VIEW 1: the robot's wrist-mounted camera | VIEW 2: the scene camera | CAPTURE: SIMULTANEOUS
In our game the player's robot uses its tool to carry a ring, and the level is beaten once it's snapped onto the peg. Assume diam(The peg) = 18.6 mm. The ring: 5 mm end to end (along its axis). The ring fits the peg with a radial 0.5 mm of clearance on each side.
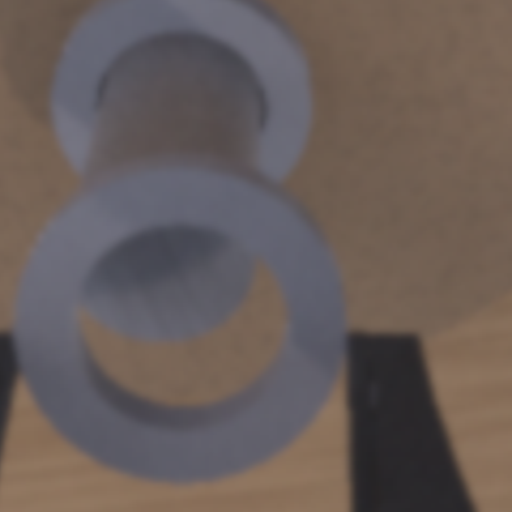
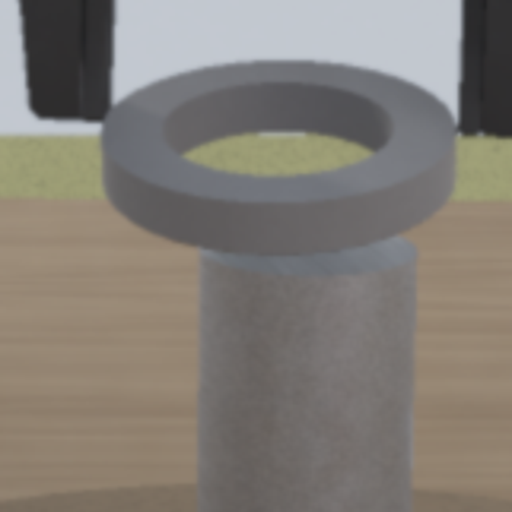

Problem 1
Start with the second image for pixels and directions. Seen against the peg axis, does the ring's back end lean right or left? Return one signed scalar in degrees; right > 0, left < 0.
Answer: -1
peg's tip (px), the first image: [159, 261]
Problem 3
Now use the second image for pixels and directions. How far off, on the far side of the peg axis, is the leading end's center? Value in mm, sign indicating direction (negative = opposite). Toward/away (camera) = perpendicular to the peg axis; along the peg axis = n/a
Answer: +1.5
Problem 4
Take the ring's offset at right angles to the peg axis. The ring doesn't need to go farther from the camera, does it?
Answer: No, it doesn't.
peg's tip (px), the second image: [307, 247]
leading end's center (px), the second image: [278, 178]
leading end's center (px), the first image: [183, 307]
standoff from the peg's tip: 5.7 mm
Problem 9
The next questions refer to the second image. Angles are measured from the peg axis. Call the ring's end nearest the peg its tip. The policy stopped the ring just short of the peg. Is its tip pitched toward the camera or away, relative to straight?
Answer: Its tip is pitched away from the camera.
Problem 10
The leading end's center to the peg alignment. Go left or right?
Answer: right
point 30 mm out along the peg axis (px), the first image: [128, 474]
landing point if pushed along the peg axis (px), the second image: [277, 243]
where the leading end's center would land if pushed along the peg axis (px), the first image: [187, 272]
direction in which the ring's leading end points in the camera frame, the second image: [0.05, 0.92, 0.38]
